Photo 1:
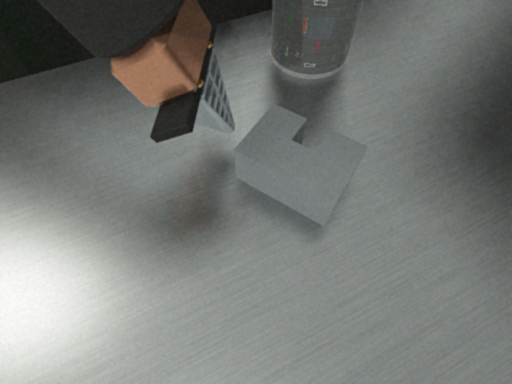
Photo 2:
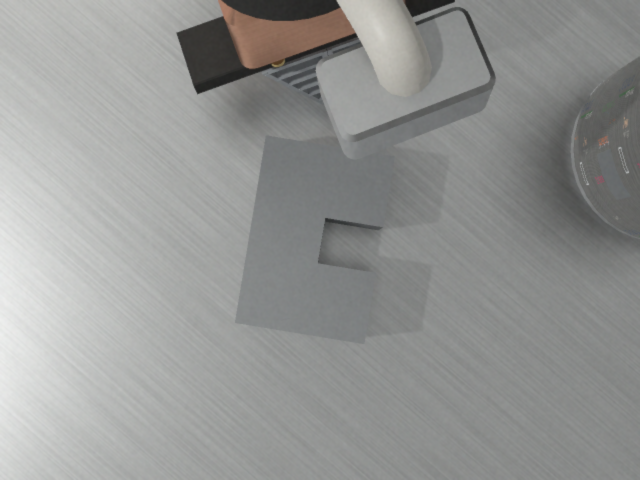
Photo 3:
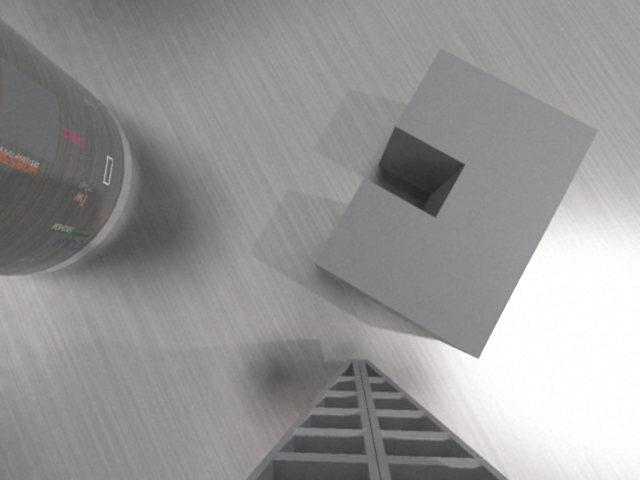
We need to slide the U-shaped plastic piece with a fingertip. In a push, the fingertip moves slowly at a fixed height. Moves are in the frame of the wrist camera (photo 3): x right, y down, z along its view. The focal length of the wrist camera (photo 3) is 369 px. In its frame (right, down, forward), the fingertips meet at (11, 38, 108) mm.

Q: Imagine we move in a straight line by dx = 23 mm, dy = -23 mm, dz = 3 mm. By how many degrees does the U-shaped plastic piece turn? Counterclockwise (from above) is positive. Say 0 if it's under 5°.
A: 9
